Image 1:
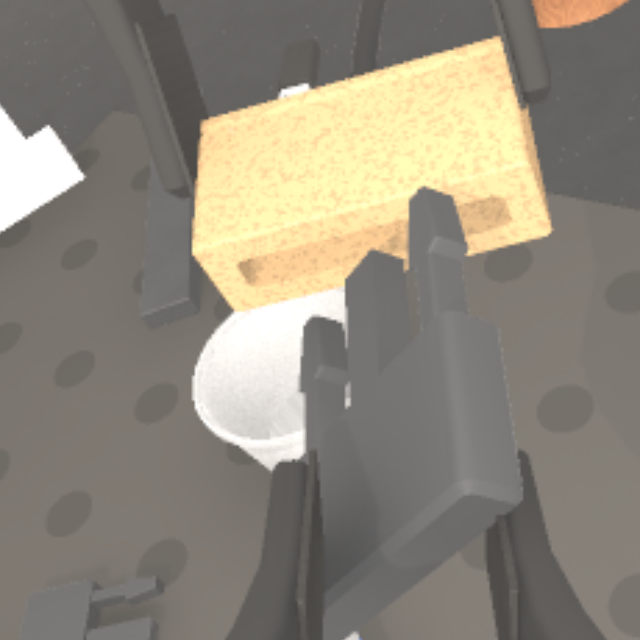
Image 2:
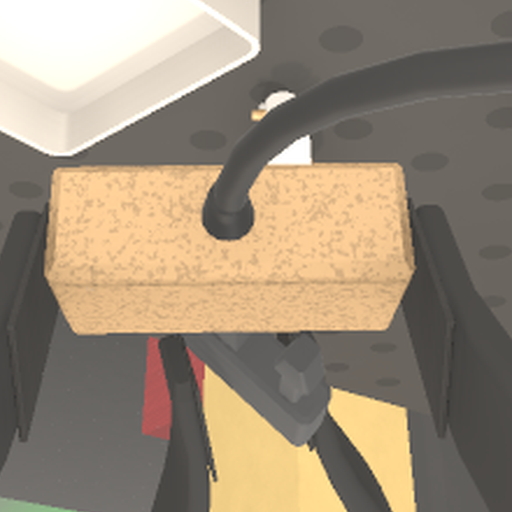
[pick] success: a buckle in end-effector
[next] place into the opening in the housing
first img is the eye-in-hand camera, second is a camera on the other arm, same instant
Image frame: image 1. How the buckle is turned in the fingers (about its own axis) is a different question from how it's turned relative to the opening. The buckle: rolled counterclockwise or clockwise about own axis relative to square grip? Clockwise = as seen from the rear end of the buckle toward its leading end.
Clockwise
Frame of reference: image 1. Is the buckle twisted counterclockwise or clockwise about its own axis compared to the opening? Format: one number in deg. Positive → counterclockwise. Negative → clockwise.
42
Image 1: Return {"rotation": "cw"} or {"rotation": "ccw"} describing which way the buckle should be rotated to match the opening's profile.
{"rotation": "cw"}
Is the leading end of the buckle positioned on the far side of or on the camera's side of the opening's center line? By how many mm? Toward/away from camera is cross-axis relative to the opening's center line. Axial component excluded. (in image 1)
0.0 mm
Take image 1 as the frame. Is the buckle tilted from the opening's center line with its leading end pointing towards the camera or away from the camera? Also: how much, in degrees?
0°
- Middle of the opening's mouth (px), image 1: [372, 243]
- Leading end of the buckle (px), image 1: [374, 266]
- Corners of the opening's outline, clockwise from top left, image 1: [233, 262], [502, 193], [513, 223], [252, 289]
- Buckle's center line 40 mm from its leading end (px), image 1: [393, 563]
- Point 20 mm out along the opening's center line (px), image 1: [380, 372]
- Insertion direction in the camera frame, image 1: [-0.06, -0.74, 0.67]
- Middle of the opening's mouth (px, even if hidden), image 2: [229, 280]
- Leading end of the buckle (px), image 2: [229, 289]
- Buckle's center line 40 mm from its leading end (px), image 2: [230, 357]
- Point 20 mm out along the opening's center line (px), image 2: [229, 319]
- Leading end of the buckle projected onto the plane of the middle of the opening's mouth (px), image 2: [229, 280]
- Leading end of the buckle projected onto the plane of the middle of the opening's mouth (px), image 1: [372, 243]
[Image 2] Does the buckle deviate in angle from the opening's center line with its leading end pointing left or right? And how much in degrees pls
0°
